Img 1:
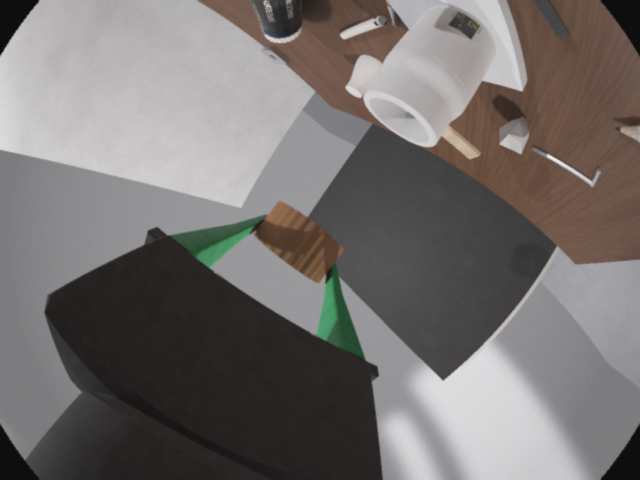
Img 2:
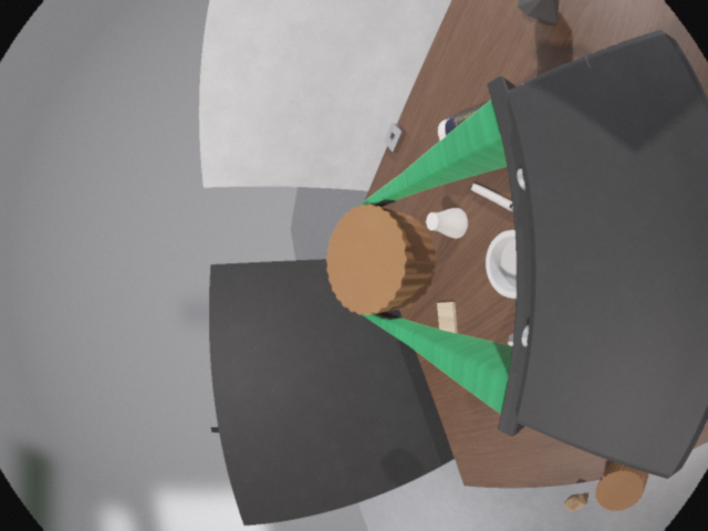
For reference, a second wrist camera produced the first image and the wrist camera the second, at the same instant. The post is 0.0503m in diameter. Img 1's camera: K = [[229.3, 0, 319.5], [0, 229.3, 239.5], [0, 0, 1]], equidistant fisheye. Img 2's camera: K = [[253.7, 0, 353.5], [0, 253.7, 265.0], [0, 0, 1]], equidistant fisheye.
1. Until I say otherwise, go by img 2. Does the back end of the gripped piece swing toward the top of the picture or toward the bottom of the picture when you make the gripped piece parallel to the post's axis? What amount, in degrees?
2.9 deg down
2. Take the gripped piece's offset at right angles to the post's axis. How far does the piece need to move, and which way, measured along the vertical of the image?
7.1 mm toward the bottom
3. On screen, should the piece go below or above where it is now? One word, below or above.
below
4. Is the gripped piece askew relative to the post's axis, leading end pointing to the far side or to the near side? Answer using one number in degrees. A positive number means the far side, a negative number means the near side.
20.5
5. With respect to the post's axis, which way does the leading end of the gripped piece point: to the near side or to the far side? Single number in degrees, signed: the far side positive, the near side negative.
20.5
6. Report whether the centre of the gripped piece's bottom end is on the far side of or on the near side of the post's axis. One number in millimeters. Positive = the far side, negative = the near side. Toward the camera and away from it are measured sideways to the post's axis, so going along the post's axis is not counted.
25.5
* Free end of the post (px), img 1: (398, 121)
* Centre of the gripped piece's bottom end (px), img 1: (310, 226)
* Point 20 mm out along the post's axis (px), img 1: (380, 147)
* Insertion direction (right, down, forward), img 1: [0.56, -0.79, -0.27]
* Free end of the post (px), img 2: (510, 264)
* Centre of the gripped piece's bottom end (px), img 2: (394, 261)
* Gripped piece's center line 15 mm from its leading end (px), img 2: (377, 260)
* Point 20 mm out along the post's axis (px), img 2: (496, 265)
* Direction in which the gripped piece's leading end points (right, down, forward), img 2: [0.72, 0.02, 0.69]
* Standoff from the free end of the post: 88.0 mm
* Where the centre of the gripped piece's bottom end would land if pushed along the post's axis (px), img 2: (484, 256)
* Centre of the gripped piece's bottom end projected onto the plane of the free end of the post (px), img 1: (381, 124)
